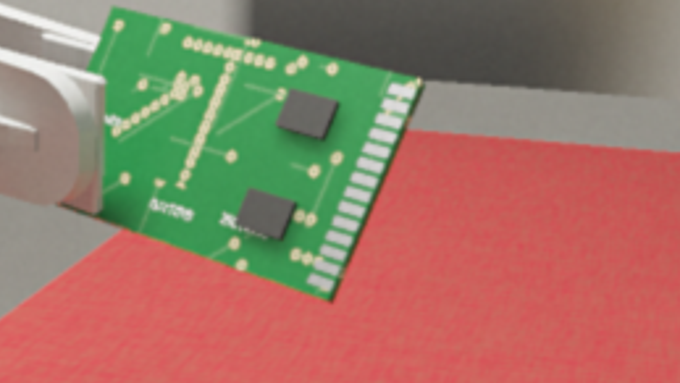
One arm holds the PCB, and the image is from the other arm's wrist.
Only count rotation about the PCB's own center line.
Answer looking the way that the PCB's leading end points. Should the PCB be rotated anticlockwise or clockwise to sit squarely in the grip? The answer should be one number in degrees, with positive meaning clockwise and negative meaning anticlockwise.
31.4

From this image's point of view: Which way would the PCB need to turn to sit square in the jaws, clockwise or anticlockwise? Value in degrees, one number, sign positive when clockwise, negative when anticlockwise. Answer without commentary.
-31.4

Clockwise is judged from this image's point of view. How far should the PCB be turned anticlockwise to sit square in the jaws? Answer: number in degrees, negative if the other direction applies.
31.4

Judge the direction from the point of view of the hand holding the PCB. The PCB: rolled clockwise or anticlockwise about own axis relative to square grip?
anticlockwise
